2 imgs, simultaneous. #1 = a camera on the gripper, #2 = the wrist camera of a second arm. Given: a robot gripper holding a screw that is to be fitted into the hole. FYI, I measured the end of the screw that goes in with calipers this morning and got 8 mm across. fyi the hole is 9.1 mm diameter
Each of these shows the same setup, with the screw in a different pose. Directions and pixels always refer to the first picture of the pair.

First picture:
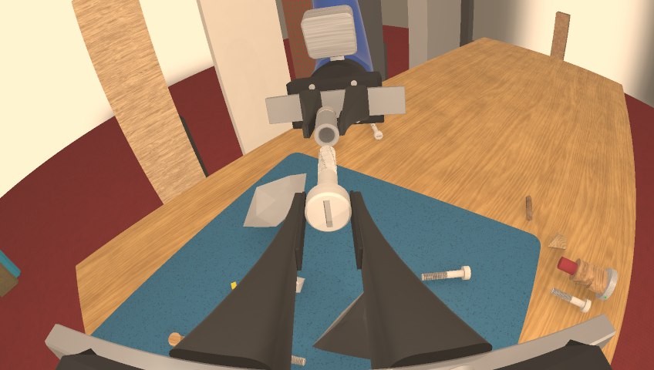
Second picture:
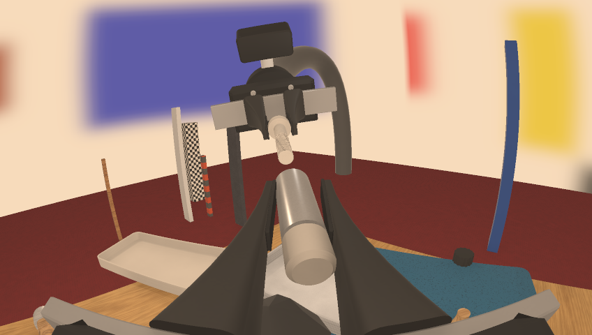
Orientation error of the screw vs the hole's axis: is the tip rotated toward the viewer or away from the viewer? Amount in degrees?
0°

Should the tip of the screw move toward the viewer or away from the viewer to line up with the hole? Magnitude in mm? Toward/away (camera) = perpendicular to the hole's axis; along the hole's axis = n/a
0.0 mm

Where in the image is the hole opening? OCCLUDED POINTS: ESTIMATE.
(326, 135)

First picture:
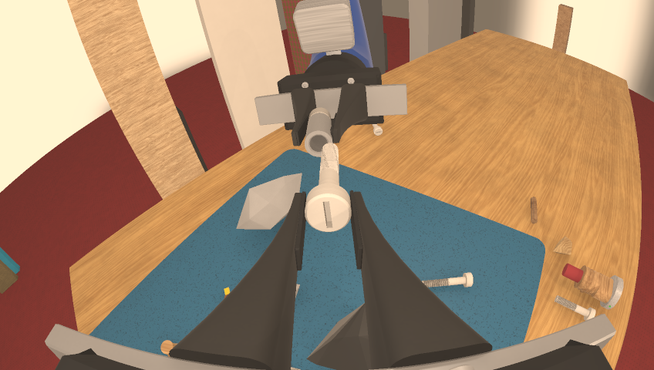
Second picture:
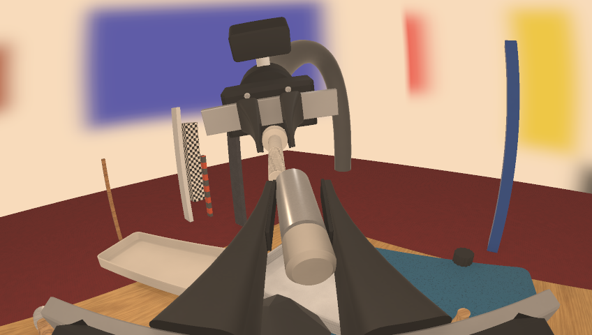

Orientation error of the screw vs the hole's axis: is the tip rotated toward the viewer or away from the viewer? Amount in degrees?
0°

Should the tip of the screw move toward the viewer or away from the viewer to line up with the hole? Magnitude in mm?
toward, 0.3 mm

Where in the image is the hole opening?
(318, 144)
